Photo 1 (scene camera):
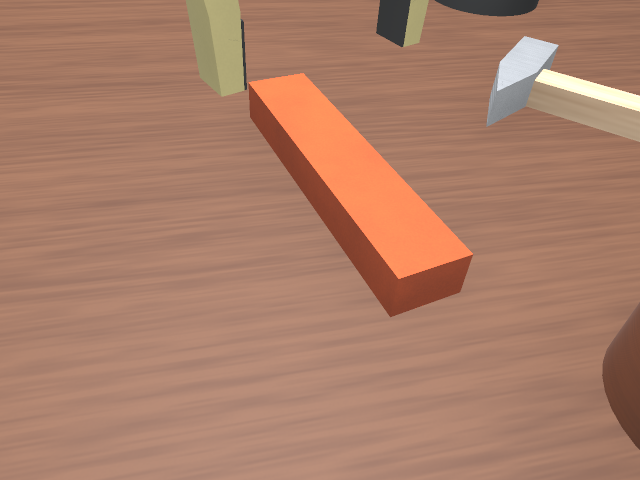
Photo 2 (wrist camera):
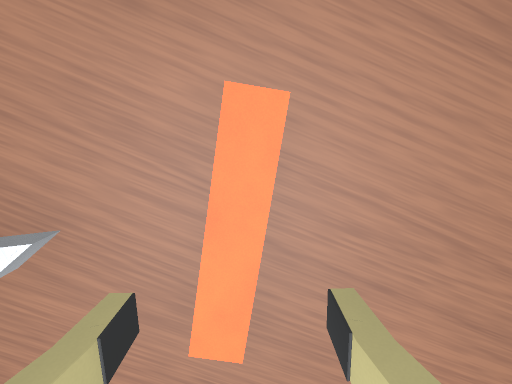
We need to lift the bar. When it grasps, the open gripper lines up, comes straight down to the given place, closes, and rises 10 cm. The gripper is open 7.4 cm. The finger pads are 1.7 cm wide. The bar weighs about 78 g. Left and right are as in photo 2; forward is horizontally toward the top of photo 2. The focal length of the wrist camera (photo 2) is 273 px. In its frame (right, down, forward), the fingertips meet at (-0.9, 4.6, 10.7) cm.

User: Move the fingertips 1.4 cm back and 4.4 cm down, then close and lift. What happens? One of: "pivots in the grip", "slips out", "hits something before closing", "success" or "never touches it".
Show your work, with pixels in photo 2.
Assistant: Open fingertips: (172, 285) and (305, 282)
Their height above the table: 1.1 cm
Way in: clear.
The fingers overlap it by 0.9 cm from their tips.
Width at the pads: 3.2 cm
Once gripped, the pads press on it about 5° from head-on.
Weight: about 78 g
Center of mass: (235, 230), 3.1 cm horizontally from the middle of where it's gripped
The pads can hold that.
Answer: success

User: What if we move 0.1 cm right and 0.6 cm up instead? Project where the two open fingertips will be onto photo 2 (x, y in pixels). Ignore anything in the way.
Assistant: (134, 322) and (335, 318)

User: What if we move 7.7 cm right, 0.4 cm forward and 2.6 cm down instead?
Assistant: (318, 271) and (472, 267)

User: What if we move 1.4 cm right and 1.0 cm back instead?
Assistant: (174, 335) and (360, 331)

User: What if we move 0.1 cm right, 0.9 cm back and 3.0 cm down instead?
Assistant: (165, 290) and (311, 287)

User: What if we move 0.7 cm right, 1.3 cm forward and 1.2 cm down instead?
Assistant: (163, 267) and (338, 264)

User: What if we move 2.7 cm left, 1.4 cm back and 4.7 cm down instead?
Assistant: (127, 283) and (256, 280)

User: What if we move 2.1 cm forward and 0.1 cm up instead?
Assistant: (131, 263) and (330, 259)
